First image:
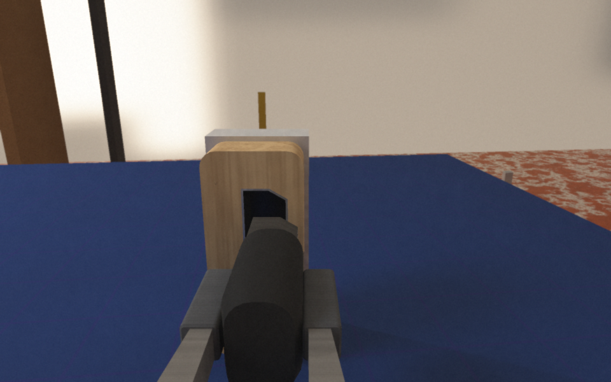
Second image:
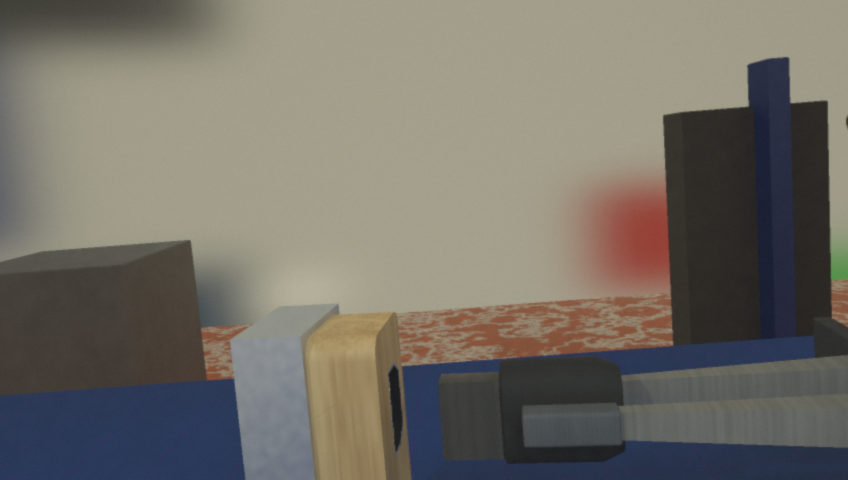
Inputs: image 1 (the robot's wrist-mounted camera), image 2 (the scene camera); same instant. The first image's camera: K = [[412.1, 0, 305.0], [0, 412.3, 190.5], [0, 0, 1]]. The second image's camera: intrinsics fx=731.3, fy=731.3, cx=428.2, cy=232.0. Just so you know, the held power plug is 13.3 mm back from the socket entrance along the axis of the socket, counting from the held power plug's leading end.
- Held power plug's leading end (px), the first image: x=276, y=249
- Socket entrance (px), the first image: x=265, y=221
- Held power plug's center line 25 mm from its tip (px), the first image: x=270, y=286
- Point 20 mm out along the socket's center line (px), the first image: x=259, y=244
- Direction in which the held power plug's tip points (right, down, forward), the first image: [0.00, -0.29, 0.96]
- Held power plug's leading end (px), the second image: x=443, y=413
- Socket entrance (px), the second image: x=396, y=405
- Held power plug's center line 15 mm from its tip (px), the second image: x=492, y=411
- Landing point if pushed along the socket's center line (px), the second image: x=400, y=414
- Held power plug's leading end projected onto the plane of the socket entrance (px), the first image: x=278, y=233

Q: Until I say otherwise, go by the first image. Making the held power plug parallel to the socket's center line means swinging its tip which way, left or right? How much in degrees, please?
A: 0.1° left

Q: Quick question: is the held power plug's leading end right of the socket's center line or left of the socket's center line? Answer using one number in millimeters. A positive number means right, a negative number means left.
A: 5.8

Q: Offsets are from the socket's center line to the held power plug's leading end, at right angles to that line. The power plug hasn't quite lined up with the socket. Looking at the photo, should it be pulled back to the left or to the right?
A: It should be pulled back to the left.

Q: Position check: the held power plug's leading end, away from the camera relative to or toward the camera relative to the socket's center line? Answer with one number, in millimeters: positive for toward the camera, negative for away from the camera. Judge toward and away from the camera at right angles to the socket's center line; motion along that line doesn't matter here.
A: -3.6

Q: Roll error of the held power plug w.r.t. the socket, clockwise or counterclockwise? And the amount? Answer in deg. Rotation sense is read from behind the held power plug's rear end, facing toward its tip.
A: 0.0°
